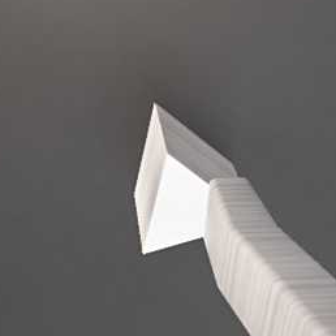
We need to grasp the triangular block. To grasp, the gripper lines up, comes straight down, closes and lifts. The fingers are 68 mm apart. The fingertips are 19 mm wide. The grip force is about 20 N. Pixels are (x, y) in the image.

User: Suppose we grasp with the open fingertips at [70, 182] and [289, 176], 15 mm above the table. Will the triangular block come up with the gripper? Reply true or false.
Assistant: true
